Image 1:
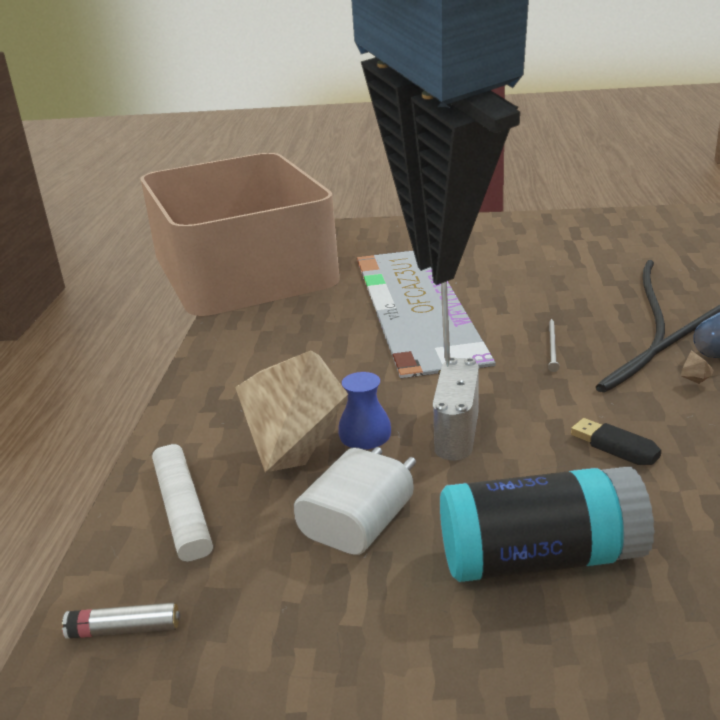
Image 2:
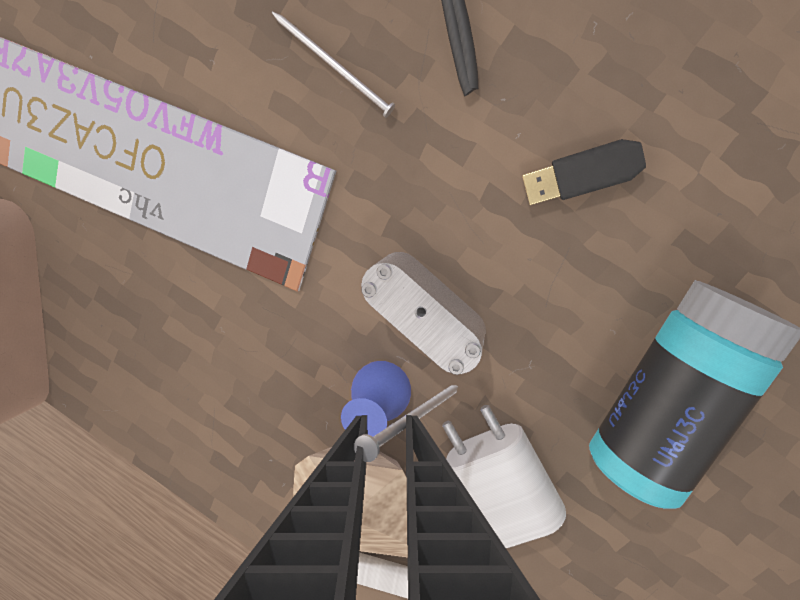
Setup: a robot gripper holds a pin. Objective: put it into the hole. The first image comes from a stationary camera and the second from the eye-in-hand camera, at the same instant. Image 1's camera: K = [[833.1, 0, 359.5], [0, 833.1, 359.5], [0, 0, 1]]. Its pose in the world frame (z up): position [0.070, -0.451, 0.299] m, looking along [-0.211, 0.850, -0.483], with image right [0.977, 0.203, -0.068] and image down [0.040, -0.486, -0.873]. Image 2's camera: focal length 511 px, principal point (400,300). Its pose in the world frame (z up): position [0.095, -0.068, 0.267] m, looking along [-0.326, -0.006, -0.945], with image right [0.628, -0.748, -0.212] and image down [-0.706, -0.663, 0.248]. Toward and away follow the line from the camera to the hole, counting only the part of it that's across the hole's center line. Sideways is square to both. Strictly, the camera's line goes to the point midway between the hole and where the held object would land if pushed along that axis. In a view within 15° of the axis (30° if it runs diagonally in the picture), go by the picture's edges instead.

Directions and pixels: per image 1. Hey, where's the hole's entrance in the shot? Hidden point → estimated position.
(460,382)
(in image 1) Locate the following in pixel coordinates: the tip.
(447,366)
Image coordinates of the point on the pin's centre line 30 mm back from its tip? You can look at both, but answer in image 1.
(444,304)
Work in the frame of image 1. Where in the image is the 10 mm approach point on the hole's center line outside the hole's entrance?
(460,366)
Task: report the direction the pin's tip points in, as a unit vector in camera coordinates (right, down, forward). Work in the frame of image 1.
[0.07, 0.98, 0.21]
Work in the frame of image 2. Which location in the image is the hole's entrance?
(420,312)
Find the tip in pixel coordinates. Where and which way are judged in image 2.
(457,386)
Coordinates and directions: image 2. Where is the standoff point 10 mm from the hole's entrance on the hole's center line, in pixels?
(416,319)
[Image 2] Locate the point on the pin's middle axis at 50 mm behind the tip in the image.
(390,432)
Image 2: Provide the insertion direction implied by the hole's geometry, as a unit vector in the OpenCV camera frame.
[0.21, -0.25, 0.95]
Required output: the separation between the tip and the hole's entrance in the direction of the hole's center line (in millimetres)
24.0 mm
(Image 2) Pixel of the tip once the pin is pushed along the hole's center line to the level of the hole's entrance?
(463,361)
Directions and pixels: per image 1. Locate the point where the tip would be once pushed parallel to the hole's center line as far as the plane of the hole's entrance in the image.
(448,409)
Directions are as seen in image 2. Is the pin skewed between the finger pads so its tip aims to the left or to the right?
right
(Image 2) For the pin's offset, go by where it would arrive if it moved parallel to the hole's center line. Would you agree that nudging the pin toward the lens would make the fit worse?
No
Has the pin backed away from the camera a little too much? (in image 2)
Yes
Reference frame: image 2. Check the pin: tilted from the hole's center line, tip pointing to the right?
yes
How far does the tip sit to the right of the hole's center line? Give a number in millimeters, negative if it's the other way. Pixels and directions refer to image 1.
-6.3
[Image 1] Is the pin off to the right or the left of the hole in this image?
The left
